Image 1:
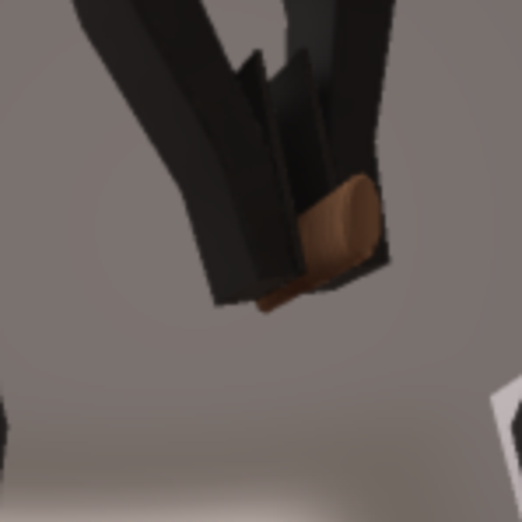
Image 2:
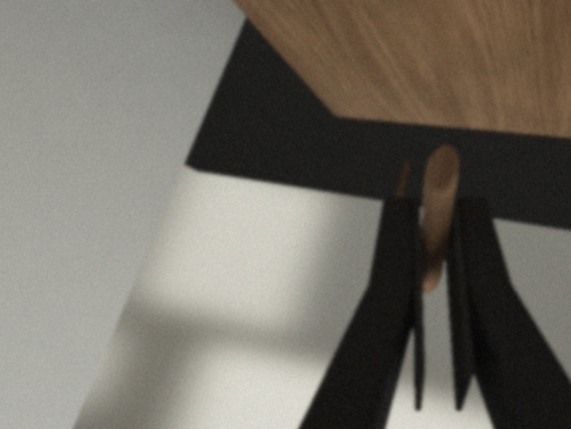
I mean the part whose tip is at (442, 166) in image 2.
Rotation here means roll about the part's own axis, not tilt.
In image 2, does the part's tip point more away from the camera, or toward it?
Toward
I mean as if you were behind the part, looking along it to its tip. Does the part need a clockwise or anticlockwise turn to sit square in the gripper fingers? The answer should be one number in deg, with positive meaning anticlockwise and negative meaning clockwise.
-15
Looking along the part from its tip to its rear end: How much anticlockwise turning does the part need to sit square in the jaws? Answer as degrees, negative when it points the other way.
15
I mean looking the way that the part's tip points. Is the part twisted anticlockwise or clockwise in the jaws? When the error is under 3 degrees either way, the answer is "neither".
Anticlockwise
